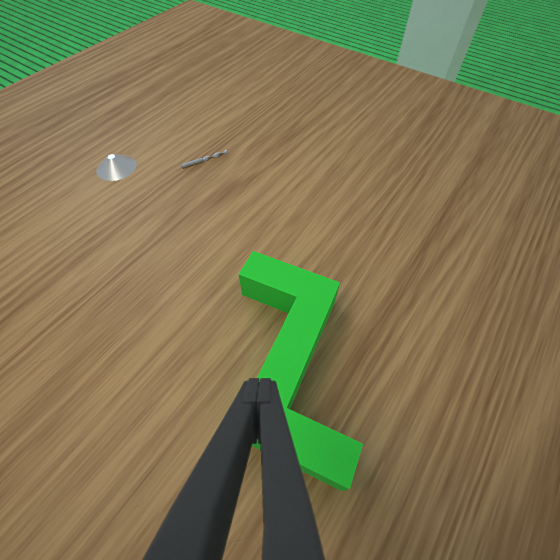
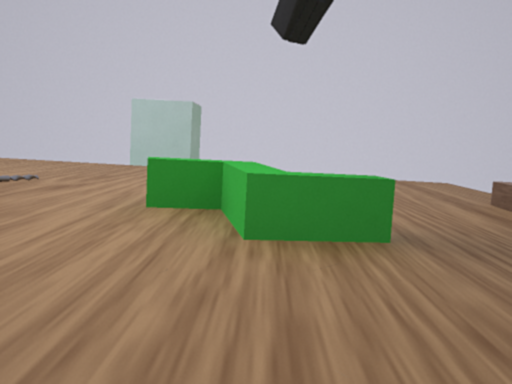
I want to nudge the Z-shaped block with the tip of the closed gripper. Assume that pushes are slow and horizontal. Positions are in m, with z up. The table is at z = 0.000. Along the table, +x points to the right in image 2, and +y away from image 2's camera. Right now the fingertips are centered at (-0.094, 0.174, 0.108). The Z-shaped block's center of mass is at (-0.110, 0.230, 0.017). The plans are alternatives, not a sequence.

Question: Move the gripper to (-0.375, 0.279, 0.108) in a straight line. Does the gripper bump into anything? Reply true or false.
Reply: false

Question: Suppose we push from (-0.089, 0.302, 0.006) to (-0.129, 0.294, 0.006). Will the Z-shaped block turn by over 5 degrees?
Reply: Yes.

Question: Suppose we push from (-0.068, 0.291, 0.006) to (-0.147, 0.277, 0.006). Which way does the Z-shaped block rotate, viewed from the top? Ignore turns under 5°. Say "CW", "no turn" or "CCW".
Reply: CCW

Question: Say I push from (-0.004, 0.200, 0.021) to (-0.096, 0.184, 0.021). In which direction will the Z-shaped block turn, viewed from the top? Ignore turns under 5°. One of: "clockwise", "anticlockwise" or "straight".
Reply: clockwise

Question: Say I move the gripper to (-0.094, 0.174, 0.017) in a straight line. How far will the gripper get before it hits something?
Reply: About 0.069 m

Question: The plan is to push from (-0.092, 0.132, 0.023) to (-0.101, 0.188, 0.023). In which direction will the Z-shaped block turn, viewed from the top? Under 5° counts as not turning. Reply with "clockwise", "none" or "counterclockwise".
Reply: none

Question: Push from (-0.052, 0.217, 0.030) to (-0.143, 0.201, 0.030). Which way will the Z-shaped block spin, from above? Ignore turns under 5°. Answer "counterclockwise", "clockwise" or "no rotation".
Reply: clockwise

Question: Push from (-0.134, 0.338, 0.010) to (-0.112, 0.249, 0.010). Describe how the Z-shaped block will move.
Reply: It slides along with almost no turn.
